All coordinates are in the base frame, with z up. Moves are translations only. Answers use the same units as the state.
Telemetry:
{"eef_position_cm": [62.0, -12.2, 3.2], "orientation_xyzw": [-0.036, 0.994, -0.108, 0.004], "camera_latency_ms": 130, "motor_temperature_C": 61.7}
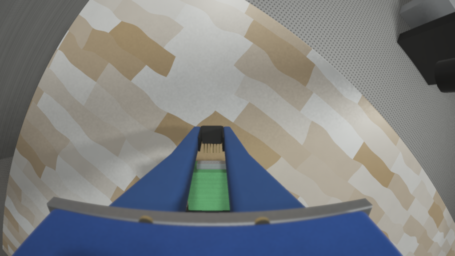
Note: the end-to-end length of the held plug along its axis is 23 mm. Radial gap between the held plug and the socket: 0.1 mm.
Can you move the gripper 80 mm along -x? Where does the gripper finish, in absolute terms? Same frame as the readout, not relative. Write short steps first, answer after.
Now at [62.0, -12.2, 3.2]
Move by [-8.0, 0.0, 0.0]
x: 62.0 - 8.0 = 54.0
y: -12.2 + 0.0 = -12.2
z: 3.2 + 0.0 = 3.2
Answer: [54.0, -12.2, 3.2]
